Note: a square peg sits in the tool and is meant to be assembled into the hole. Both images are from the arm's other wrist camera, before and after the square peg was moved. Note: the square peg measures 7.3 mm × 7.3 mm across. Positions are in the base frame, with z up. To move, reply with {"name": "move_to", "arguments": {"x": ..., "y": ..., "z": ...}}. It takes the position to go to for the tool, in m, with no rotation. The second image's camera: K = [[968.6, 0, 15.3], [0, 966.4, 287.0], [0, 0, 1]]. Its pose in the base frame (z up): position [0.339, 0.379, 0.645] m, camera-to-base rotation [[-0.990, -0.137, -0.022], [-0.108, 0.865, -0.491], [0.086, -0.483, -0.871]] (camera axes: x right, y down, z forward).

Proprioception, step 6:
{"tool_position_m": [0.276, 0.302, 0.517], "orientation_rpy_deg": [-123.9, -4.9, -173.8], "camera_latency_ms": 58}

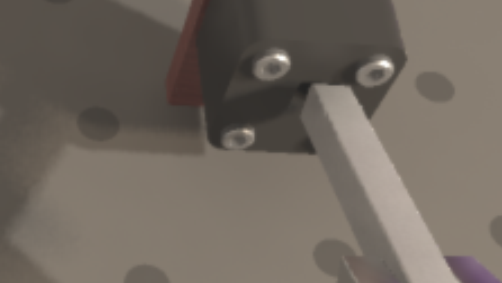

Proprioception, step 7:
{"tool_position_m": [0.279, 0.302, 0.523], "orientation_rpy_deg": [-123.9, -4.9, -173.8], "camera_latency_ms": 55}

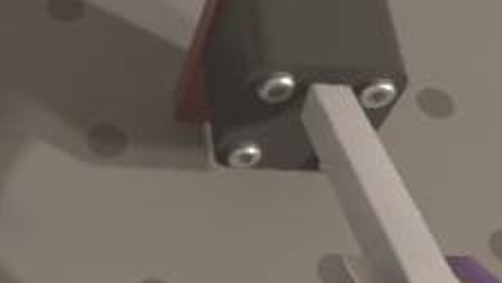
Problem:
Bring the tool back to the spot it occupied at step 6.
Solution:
{"name": "move_to", "arguments": {"x": 0.276, "y": 0.302, "z": 0.517}}

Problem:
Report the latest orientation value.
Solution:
[-123.9, -4.9, -173.8]
